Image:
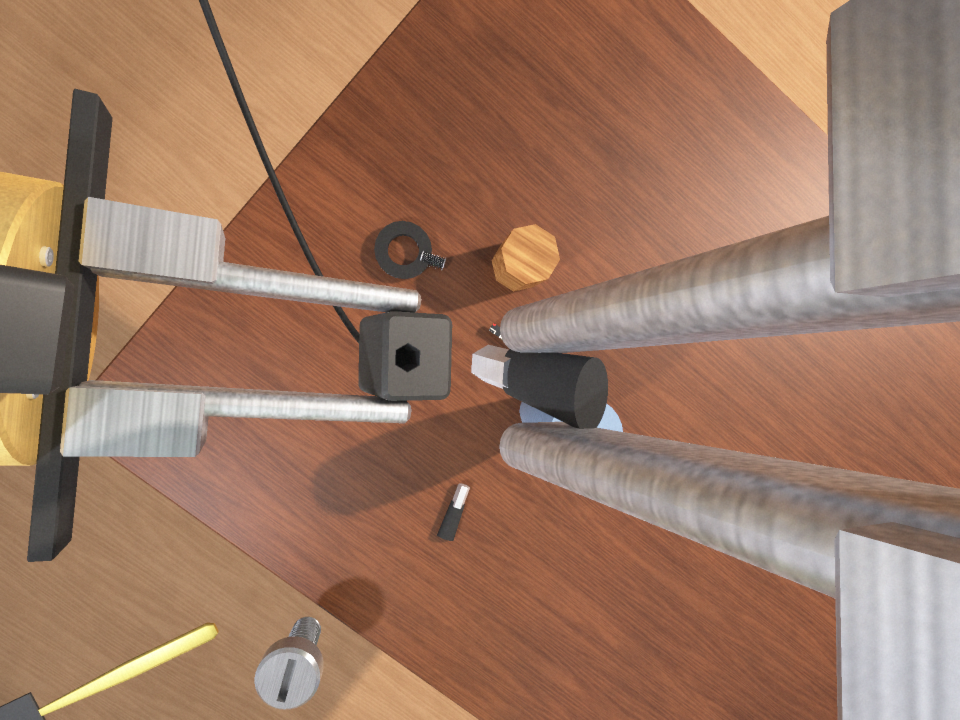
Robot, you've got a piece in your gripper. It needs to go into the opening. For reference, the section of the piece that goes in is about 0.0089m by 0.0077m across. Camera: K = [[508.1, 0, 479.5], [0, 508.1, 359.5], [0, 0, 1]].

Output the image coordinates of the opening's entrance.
(407, 357)
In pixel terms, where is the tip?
(485, 363)
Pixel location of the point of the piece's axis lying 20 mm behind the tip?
(529, 376)
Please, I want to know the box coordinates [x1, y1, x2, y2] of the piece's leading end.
[471, 346, 500, 379]
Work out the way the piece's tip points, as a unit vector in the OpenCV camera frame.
[-0.43, -0.13, 0.89]
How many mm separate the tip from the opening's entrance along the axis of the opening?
58.8 mm
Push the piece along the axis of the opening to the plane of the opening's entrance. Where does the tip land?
(407, 357)
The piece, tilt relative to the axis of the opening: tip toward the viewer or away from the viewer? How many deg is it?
0 degrees
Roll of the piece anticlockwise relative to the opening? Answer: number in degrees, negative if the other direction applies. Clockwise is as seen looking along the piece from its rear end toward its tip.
0
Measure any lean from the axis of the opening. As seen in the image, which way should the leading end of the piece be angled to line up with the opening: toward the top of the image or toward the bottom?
bottom
